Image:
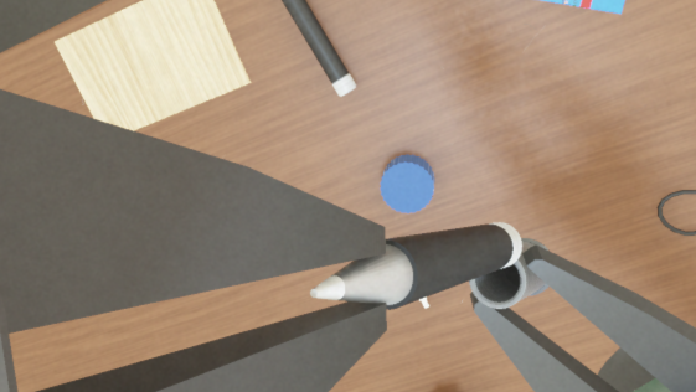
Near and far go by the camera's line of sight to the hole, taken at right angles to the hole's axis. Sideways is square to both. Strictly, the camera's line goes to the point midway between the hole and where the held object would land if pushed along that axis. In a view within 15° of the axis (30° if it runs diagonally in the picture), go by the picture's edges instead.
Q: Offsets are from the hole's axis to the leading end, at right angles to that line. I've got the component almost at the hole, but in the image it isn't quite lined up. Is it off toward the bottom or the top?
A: top

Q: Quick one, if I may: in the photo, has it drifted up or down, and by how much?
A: Up, 11 mm

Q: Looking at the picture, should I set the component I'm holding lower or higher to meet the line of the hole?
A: lower

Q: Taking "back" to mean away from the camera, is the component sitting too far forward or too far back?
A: too far forward

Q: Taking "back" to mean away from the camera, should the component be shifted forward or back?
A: back
